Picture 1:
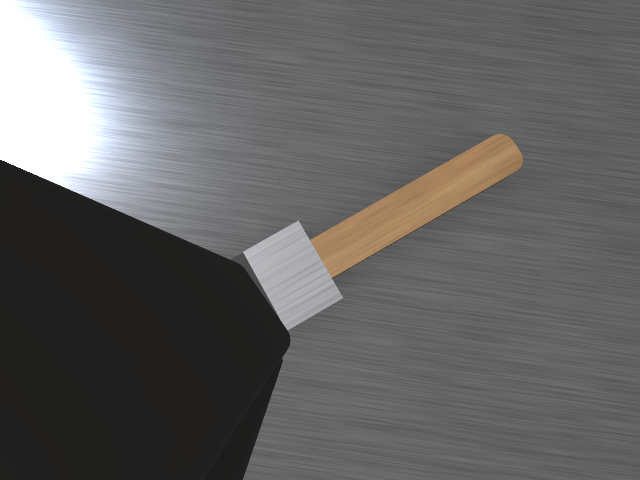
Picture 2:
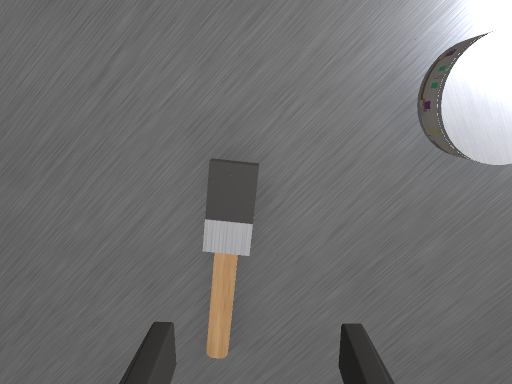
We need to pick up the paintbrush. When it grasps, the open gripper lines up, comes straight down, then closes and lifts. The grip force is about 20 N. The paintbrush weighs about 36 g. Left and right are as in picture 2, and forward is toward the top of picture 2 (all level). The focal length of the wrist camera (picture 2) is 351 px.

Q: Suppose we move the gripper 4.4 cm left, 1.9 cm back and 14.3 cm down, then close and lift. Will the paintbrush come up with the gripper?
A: No.

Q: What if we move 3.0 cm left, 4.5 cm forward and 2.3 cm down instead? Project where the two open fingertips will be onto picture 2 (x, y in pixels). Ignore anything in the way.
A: (110, 213) and (261, 214)

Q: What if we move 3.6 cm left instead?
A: (80, 343) and (244, 345)

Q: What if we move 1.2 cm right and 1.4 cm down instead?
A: (211, 322) and (361, 324)

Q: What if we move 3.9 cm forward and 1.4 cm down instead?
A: (177, 235) and (337, 236)
